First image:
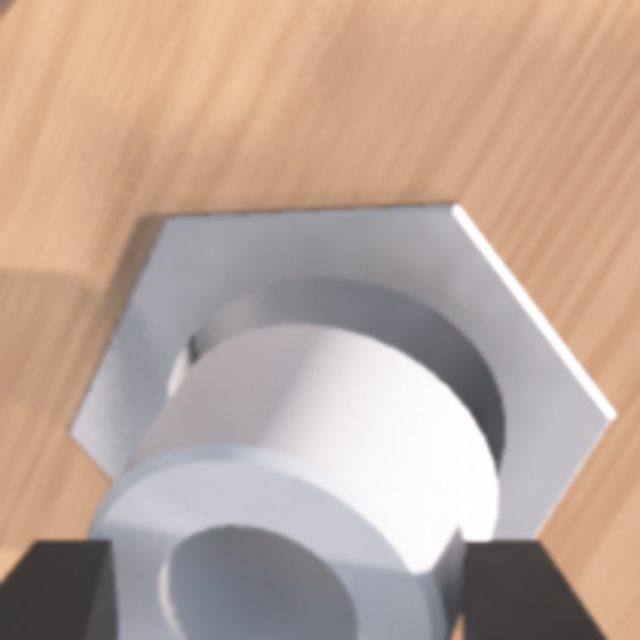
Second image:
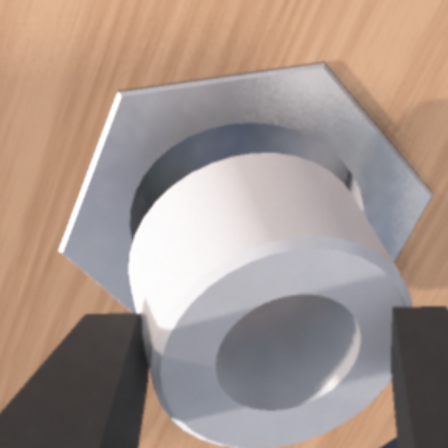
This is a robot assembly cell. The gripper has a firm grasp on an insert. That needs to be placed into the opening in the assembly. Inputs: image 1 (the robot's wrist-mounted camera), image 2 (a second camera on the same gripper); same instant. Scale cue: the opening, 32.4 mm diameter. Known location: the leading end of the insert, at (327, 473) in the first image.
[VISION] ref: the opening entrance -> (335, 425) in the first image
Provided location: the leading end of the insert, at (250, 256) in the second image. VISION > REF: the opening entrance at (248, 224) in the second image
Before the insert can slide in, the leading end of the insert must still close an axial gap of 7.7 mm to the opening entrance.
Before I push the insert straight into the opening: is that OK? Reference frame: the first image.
Not yet. Tilt the insert's back end 10 degrees to the right, pivoting on its leading end. Then guide it straight in.
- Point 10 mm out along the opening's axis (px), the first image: (323, 488)
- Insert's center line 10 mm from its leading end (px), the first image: (293, 539)
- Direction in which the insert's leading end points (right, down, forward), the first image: [0.27, -0.48, 0.83]
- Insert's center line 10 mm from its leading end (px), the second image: (268, 302)
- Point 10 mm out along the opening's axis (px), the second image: (251, 268)
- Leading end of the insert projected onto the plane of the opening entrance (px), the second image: (248, 223)
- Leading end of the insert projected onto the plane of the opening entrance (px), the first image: (335, 426)

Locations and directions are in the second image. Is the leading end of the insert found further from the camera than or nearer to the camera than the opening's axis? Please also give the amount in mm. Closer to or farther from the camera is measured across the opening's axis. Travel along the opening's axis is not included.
0.1 mm nearer
